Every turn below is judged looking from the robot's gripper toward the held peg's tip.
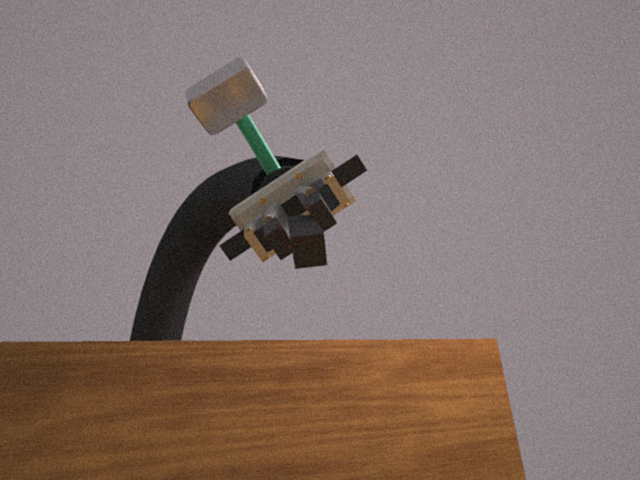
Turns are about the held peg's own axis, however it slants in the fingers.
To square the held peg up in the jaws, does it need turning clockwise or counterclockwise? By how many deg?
clockwise, 27°
